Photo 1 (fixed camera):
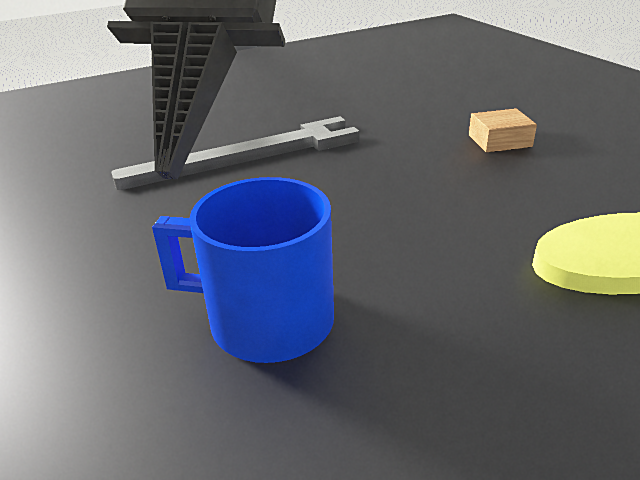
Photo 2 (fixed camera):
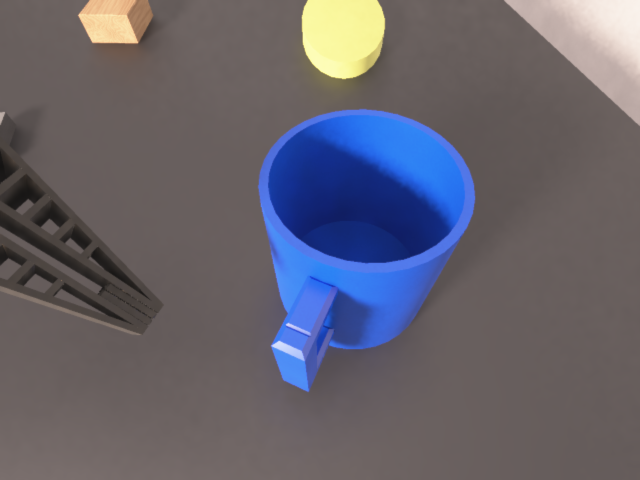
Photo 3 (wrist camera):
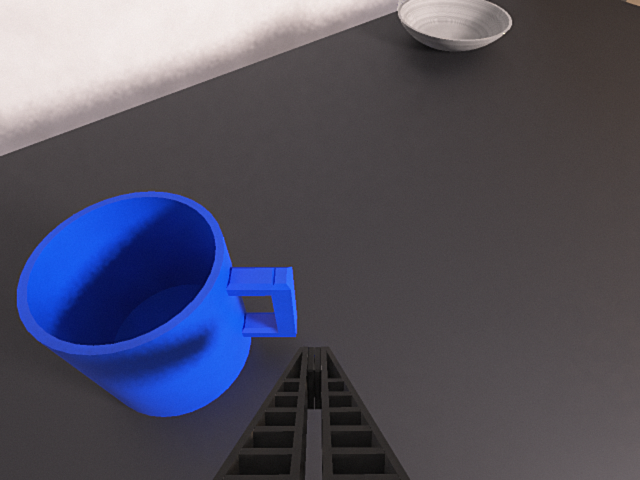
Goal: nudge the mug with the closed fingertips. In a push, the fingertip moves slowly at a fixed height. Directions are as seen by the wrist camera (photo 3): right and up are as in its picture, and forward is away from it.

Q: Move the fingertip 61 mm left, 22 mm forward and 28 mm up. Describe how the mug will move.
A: It slides along with almost no turn.
